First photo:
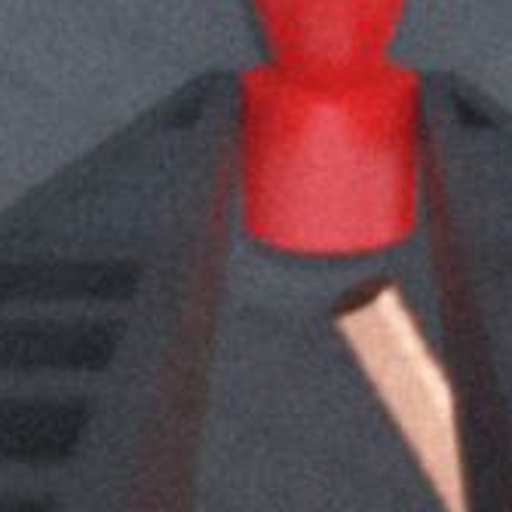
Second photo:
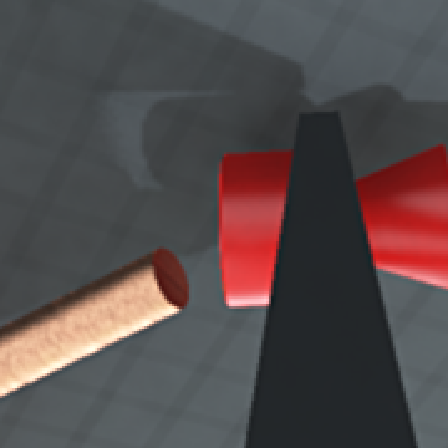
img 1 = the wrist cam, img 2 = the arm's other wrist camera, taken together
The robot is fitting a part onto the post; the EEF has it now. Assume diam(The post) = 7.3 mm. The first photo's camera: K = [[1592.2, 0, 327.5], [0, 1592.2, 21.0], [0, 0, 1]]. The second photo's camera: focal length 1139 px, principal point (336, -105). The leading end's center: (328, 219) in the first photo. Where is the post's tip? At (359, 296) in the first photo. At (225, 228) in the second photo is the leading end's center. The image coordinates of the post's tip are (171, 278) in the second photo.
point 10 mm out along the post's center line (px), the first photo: (310, 212)
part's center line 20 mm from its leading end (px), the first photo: (328, 26)
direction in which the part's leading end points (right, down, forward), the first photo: [0.00, 0.97, 0.25]
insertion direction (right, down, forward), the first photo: [0.49, 0.85, 0.20]
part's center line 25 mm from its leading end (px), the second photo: (437, 216)
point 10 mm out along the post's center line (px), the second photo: (243, 242)
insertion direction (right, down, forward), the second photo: [-0.85, 0.48, 0.22]
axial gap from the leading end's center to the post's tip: 7.3 mm
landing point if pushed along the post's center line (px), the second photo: (175, 253)
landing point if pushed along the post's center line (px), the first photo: (363, 279)
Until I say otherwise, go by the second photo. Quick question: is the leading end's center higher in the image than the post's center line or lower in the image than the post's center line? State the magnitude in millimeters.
higher, 2.3 mm
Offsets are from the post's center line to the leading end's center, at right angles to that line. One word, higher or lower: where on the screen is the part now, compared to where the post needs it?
higher
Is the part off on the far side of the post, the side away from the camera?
Yes
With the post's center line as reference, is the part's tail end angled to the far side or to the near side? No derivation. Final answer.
far side
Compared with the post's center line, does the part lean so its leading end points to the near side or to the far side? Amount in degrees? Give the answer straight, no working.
near side, 19°
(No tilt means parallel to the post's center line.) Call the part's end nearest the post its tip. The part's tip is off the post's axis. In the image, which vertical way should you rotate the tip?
Down
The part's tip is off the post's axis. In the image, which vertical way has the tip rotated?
Up
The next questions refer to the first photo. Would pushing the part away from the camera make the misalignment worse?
Yes
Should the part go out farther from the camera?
No
